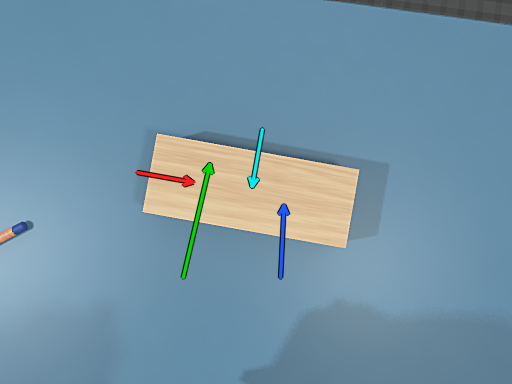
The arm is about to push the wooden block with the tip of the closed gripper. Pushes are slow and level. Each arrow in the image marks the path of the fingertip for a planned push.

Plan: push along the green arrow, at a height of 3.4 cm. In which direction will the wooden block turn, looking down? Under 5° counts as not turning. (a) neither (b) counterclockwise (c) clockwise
c

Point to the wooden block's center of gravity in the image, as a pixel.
(251, 191)
